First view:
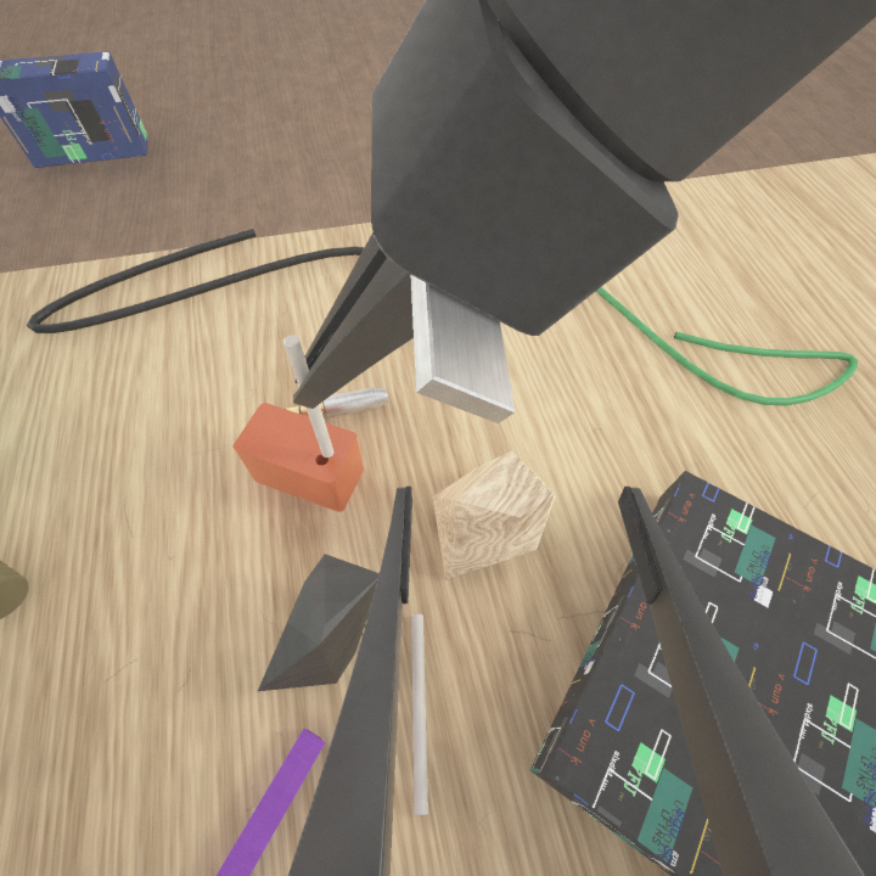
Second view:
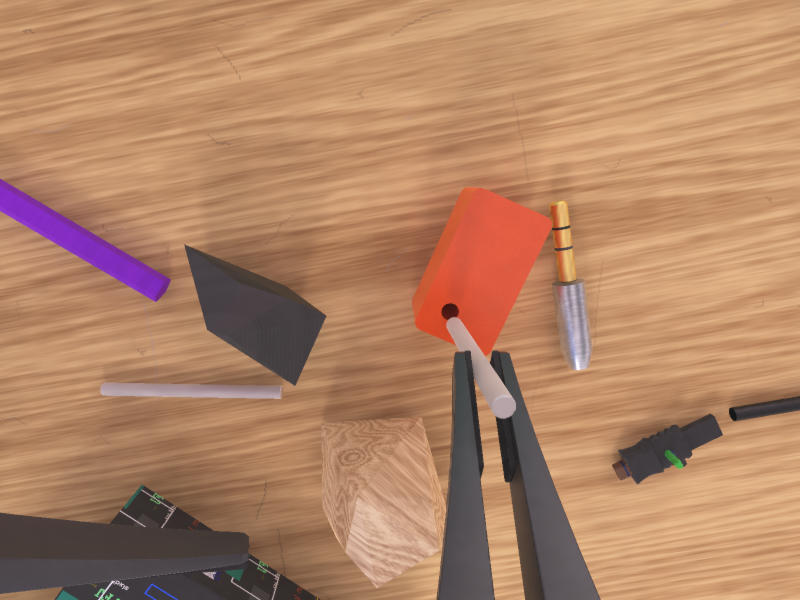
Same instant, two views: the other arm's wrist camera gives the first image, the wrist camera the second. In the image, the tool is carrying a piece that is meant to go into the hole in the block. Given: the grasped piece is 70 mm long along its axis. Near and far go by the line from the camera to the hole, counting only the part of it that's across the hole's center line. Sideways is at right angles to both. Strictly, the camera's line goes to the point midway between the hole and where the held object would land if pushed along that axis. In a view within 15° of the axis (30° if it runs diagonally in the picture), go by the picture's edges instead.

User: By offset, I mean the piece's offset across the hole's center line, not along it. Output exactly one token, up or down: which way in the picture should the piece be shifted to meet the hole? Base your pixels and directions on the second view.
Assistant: up

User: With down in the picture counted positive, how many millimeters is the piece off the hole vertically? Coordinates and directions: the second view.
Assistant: 3.3 mm

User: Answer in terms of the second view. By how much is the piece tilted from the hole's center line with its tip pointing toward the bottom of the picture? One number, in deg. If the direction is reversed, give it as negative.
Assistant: 1

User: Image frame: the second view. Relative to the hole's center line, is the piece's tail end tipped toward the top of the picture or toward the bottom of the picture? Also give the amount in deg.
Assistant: Up, 1°

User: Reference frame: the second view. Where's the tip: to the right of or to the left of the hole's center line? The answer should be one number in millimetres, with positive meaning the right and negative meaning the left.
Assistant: 1.0

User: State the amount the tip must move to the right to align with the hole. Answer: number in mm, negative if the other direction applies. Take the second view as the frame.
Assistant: -1.0

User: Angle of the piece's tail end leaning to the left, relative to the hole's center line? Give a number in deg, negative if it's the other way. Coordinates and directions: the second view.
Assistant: -2
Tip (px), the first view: (328, 453)
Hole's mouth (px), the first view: (321, 459)
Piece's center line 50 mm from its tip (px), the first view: (304, 379)
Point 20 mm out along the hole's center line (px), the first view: (313, 436)
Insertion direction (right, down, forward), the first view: [-0.02, 0.51, 0.86]
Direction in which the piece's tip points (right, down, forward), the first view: [-0.01, 0.54, 0.84]
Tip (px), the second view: (454, 324)
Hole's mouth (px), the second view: (450, 311)
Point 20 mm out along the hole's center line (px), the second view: (456, 327)
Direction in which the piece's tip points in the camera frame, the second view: [-0.04, -0.19, 0.98]
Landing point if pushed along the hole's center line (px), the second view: (452, 321)
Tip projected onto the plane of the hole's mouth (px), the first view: (329, 457)
